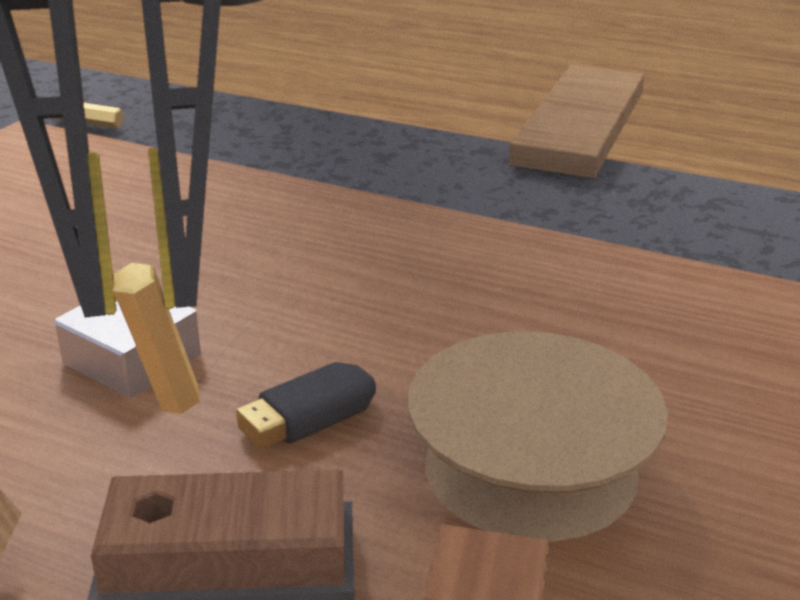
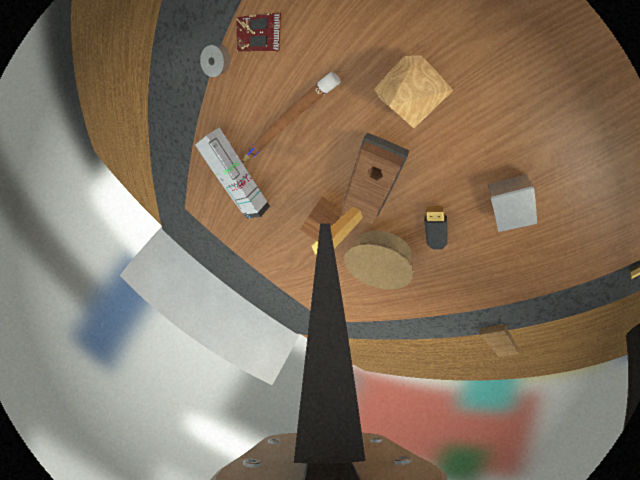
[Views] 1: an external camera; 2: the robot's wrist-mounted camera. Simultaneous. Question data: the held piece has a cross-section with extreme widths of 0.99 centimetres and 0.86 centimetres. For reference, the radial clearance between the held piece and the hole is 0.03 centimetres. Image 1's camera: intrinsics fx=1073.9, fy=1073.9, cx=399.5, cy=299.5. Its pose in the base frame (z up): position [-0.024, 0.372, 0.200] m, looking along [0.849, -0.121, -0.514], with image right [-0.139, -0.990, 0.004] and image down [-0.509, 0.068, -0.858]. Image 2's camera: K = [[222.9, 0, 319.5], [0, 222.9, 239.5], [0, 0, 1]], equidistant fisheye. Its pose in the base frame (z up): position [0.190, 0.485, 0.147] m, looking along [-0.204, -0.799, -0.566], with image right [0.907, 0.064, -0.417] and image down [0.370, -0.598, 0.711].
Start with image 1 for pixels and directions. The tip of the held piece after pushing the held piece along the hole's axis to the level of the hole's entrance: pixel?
[194, 506]
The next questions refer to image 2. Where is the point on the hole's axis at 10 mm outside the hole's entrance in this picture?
[371, 181]
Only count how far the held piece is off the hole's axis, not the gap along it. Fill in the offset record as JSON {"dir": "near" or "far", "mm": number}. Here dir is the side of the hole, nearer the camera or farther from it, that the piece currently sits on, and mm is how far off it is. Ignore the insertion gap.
{"dir": "far", "mm": 9.9}
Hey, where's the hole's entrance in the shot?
[374, 173]
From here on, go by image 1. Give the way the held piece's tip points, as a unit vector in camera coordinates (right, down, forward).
[0.13, 0.73, 0.67]
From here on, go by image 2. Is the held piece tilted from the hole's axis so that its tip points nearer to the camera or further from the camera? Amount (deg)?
8° further
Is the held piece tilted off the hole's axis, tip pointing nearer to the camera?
No
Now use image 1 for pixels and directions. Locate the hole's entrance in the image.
[153, 506]
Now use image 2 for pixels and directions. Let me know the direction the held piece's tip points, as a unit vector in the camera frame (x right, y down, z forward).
[0.56, -0.53, 0.64]
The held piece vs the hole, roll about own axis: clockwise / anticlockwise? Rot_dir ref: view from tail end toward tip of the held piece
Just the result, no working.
Anticlockwise
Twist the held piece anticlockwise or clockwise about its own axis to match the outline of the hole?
Clockwise
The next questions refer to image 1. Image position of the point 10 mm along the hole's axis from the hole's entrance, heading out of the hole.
[148, 474]
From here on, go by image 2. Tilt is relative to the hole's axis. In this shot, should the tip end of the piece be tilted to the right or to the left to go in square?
It should be tilted to the left.
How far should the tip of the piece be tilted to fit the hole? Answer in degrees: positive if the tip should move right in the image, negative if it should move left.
-11°
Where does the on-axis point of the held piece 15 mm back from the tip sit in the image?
[343, 226]
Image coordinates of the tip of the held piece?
[355, 214]
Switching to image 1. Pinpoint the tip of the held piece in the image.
[181, 400]
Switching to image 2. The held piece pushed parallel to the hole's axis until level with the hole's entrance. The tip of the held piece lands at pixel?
[369, 184]
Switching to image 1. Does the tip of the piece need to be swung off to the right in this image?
No.
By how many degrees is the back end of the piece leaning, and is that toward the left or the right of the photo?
10°, toward the left.
